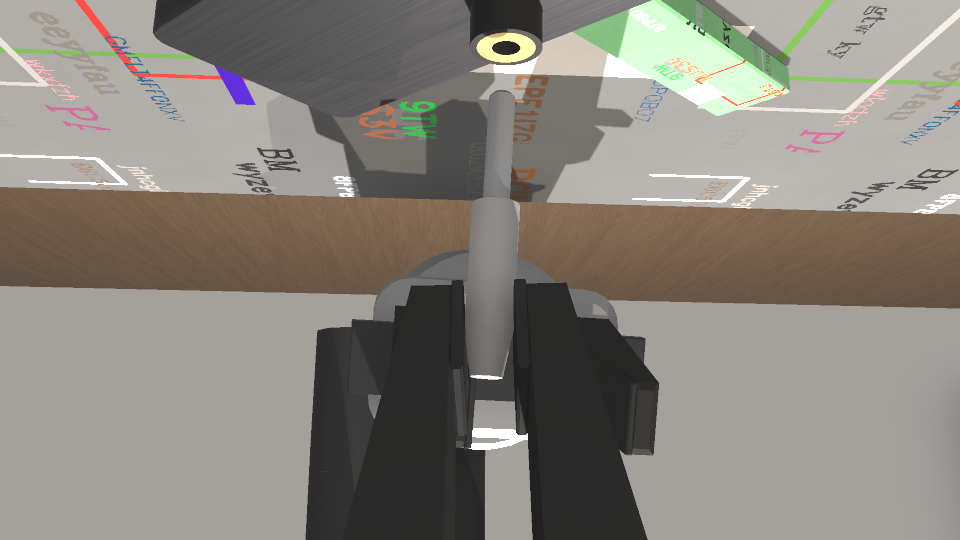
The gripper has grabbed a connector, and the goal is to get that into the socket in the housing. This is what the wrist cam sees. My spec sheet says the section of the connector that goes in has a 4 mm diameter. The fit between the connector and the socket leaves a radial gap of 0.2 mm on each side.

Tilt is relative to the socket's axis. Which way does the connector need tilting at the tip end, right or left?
Left
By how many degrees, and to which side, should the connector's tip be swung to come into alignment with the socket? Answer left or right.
3 degrees, left
